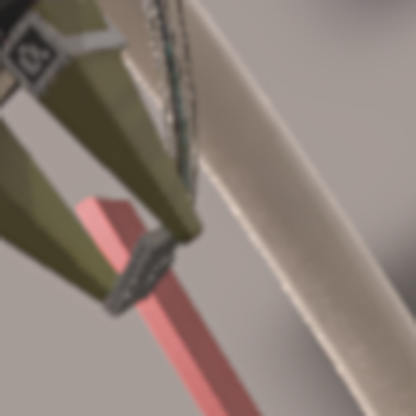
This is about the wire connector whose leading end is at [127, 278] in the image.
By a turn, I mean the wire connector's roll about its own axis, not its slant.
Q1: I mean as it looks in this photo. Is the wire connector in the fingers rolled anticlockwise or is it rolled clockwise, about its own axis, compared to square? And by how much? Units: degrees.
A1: Anticlockwise, 16°
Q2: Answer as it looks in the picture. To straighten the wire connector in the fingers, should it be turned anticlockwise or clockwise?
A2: Clockwise
